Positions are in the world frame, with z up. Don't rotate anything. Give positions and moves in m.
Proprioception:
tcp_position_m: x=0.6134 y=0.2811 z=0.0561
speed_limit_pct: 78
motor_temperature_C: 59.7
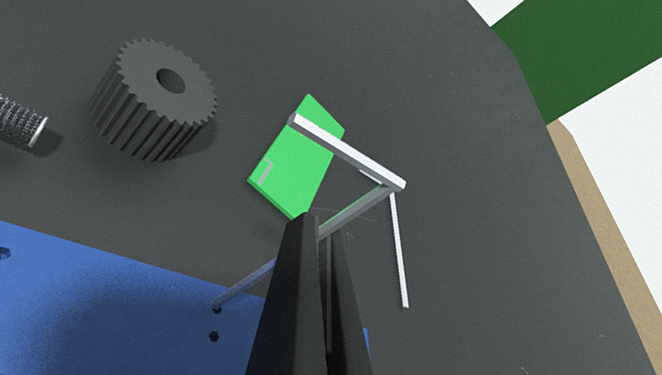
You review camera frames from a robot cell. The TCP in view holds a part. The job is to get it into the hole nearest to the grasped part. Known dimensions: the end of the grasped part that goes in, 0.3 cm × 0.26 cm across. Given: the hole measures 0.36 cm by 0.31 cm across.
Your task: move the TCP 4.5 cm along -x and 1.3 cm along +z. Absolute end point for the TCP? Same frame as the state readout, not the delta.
x=0.5684 y=0.2811 z=0.0691
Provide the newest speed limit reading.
78%
